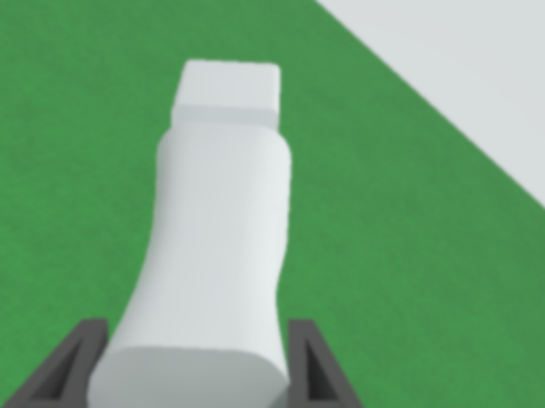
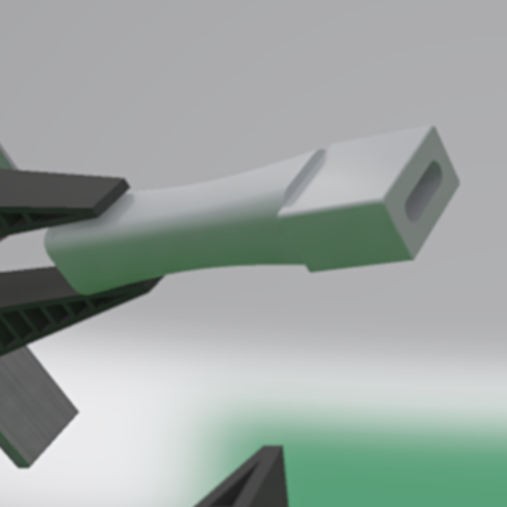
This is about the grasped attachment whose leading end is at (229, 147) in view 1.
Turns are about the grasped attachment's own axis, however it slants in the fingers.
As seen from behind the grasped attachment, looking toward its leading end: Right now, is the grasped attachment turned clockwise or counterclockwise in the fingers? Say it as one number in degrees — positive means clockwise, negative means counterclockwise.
+3

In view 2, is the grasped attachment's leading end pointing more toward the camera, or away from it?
Toward
